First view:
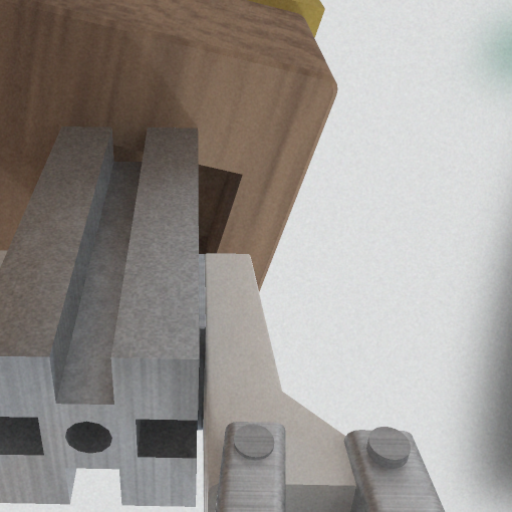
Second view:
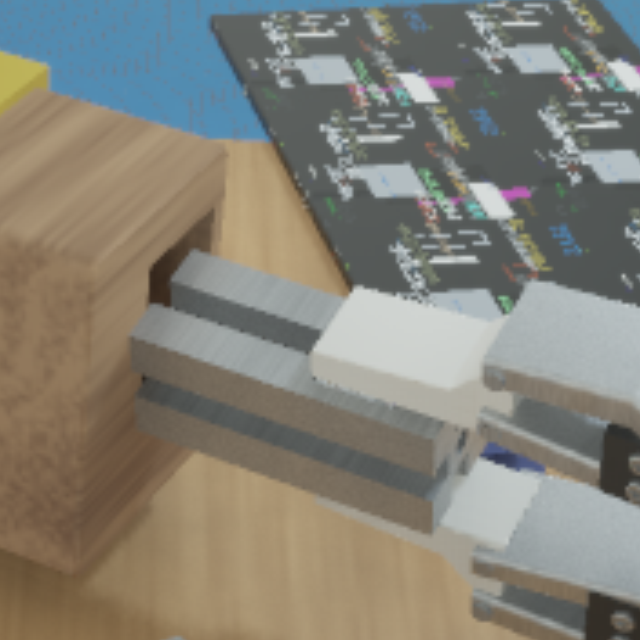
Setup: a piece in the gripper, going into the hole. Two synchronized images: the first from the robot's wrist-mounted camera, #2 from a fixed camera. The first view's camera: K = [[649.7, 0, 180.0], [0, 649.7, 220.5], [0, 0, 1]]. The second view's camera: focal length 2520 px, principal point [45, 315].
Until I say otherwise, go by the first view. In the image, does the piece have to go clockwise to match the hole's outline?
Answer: Yes.
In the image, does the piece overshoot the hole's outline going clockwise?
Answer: No.
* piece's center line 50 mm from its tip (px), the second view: [368, 409]
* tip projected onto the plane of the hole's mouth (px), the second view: [163, 339]
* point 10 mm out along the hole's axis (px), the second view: [218, 308]
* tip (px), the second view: [164, 339]
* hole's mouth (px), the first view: [160, 216]
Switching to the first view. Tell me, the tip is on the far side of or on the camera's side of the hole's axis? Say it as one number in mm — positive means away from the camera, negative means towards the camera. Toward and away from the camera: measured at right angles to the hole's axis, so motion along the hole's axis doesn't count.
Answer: -7.1
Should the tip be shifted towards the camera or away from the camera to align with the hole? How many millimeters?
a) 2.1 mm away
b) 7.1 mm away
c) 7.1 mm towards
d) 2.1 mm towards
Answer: b
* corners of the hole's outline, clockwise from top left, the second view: [150, 266], [215, 204], [205, 322], [141, 386]
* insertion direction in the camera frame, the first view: [0.03, -0.53, 0.84]
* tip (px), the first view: [132, 187]
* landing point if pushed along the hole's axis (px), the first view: [132, 186]
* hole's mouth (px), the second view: [178, 295]
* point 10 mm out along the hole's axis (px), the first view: [158, 239]
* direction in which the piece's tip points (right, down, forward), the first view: [0.02, -0.53, 0.85]
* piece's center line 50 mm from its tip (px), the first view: [107, 331]
